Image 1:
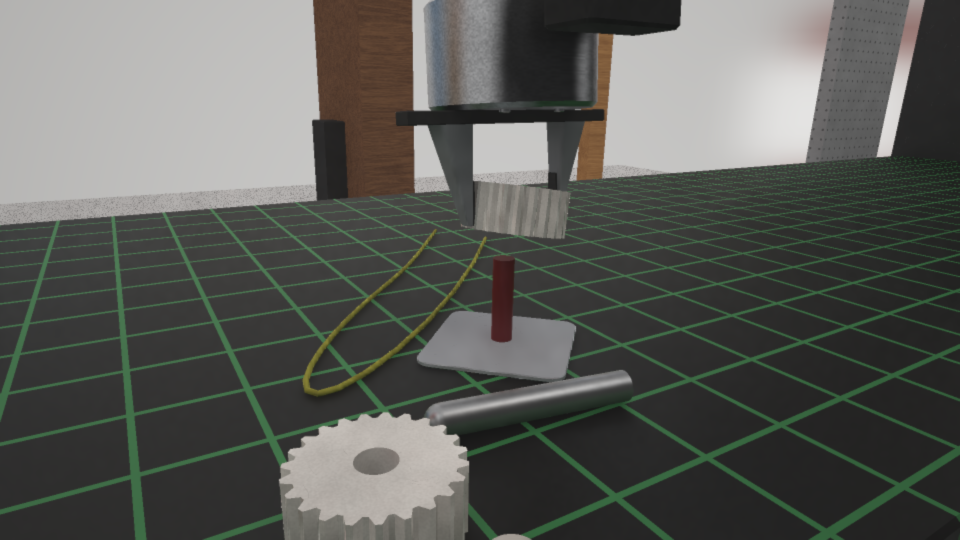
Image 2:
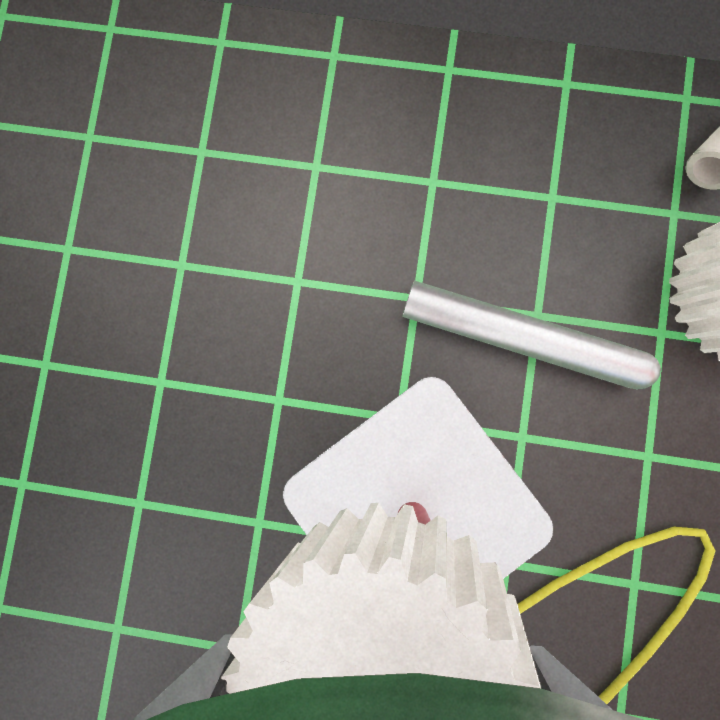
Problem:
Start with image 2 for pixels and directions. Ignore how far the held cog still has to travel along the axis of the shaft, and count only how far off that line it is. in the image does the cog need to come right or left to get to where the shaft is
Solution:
right
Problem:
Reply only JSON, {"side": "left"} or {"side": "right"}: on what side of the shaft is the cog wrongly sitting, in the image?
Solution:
{"side": "left"}
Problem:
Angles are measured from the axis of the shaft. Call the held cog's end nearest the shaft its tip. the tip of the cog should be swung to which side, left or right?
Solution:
left
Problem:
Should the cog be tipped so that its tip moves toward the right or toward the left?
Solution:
Its tip should move toward the left.
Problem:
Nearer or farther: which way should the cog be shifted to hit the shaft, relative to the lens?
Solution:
Nearer
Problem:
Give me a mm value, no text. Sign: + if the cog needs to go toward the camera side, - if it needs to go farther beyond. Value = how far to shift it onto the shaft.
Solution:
3
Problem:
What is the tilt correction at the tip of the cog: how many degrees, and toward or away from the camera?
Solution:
2° away from the camera
